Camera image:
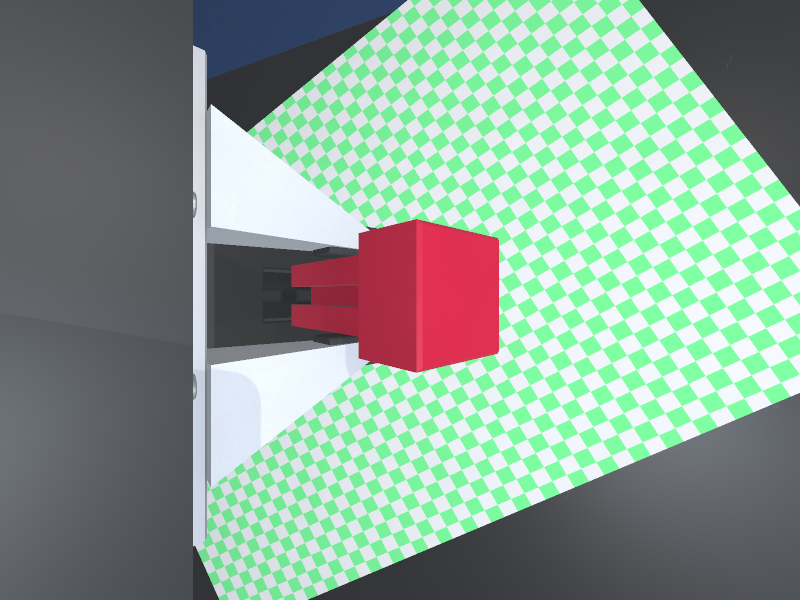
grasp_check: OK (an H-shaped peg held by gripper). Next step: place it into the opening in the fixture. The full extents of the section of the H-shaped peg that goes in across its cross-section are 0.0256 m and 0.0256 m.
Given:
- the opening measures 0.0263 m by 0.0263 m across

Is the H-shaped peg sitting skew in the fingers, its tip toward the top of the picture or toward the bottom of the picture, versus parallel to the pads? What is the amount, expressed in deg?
0.0°
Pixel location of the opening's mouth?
(289, 295)
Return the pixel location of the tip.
(317, 295)
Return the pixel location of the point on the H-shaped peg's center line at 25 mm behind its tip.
(348, 295)
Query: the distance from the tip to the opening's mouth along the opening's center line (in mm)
31
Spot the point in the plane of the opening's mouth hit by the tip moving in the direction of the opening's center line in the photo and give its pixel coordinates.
(290, 295)
